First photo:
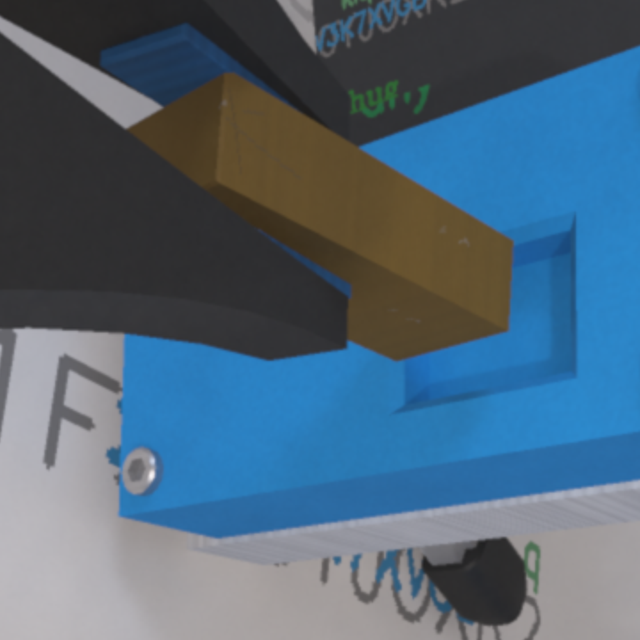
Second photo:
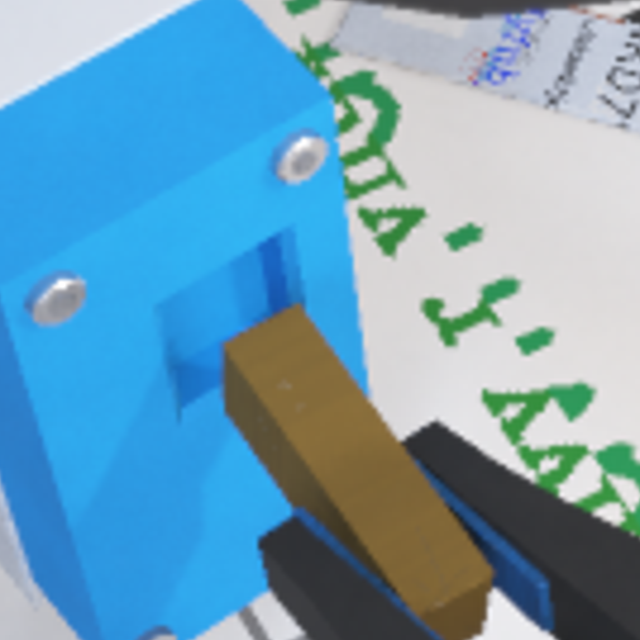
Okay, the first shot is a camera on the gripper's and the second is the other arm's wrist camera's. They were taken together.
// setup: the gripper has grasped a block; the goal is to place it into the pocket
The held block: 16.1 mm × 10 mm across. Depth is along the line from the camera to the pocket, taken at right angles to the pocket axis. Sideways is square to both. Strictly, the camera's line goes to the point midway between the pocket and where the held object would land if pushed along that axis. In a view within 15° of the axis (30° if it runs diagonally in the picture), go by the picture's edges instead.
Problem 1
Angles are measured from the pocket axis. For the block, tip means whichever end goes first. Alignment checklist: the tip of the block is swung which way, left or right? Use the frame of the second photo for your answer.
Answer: right
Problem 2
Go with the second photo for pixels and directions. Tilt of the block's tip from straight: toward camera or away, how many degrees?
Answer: Toward, 6.4°
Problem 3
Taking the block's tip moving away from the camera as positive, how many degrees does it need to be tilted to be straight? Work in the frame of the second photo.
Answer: 6.4°
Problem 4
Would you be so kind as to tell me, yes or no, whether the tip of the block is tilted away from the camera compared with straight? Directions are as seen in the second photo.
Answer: No
